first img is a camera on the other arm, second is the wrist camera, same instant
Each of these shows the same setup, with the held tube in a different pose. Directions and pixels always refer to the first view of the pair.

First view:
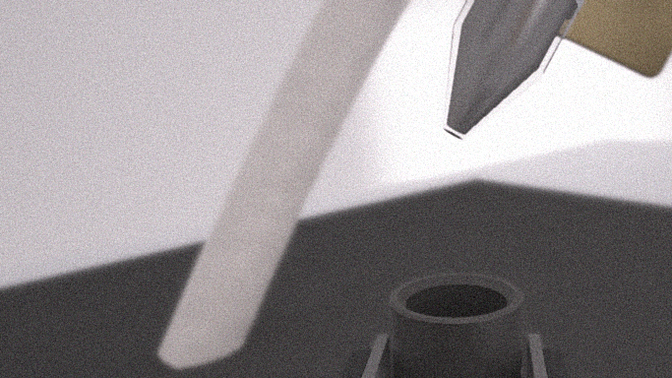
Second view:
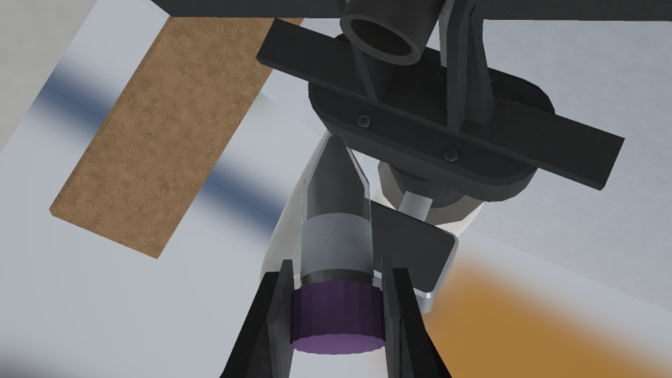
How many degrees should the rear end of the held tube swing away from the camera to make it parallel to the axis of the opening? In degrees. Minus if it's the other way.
-17
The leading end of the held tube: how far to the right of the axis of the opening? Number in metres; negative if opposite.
0.0000
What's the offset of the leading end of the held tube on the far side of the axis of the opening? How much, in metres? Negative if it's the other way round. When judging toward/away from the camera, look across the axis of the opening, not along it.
0.0000

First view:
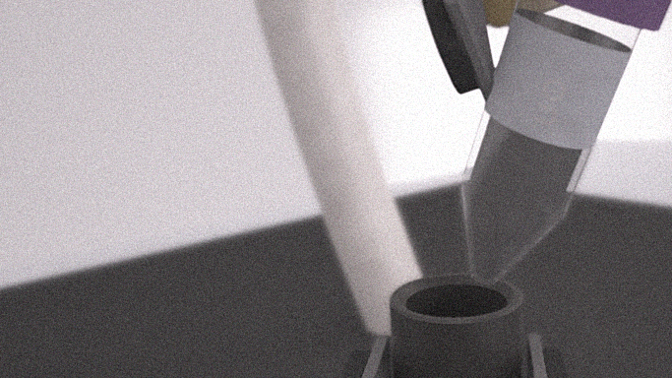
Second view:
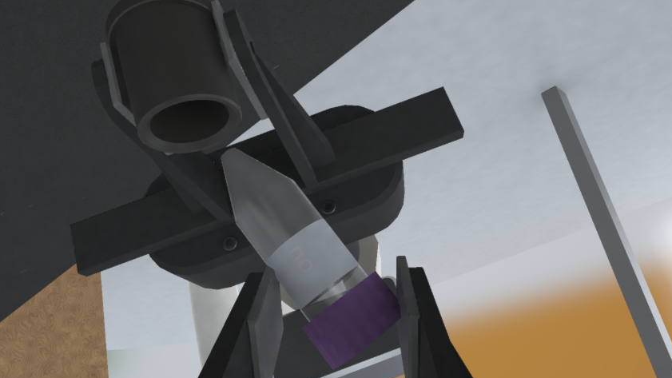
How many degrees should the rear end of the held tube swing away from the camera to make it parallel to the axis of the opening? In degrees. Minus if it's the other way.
11
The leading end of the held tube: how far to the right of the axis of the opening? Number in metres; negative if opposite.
0.0040
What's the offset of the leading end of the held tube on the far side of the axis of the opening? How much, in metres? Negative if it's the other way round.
-0.0062
